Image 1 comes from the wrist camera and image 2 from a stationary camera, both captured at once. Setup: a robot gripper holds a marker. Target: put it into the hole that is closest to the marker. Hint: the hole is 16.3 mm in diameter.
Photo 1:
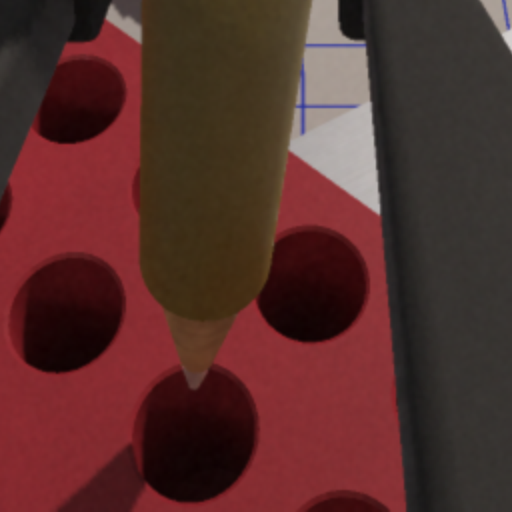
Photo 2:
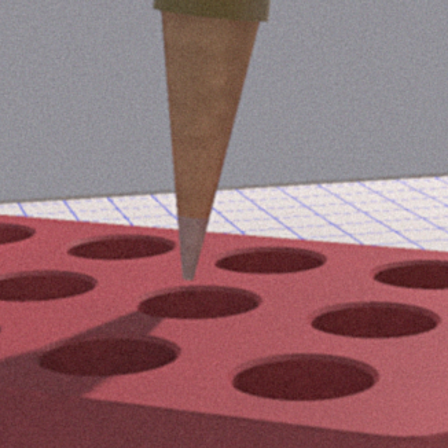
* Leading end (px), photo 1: (194, 383)
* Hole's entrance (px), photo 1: (193, 430)
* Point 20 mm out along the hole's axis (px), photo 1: (179, 365)
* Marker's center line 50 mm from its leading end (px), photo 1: (210, 186)
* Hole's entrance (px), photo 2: (197, 301)
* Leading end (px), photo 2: (188, 278)
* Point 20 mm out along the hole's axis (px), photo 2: (193, 152)
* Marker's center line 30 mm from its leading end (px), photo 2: (207, 56)
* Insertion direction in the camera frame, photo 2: [0.00, 0.95, 0.31]
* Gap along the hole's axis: 1.9 mm
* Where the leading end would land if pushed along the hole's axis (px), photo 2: (188, 292)
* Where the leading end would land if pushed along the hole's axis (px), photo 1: (195, 389)
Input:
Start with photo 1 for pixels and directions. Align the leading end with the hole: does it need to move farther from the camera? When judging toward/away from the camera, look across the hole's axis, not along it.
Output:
No
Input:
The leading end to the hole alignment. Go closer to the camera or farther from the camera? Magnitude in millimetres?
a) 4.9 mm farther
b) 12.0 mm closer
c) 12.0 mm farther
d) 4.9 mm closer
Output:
d
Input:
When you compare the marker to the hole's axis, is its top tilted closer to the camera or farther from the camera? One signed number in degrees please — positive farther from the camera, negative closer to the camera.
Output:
-2
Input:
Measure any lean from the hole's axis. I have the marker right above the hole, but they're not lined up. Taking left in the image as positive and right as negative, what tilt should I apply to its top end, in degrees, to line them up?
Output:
6°
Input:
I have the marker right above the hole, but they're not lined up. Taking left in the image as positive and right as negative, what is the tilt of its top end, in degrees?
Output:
-6°
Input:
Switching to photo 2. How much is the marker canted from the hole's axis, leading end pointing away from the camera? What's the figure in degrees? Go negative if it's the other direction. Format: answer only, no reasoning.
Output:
-1
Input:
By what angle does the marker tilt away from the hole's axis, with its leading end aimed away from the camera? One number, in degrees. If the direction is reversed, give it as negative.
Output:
-1
